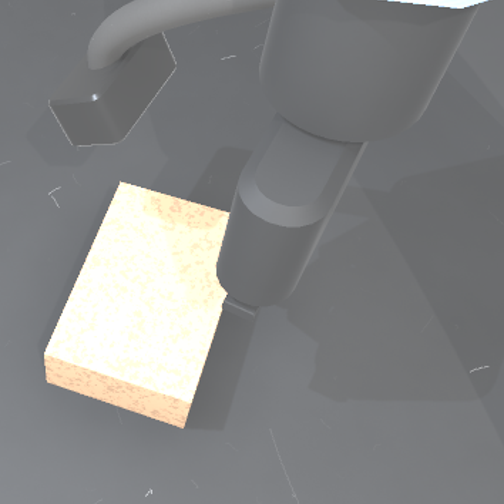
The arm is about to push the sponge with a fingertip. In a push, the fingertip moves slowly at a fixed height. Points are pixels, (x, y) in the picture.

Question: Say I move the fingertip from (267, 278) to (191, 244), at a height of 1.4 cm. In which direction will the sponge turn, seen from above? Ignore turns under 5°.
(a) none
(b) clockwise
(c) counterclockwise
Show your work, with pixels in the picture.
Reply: In the picture, it goes mostly left.
The center of mass is at (150, 299).
The push's line passes above the center of mass.
Pushing left, above the center of mass, turns it counterclockwise.
Answer: c
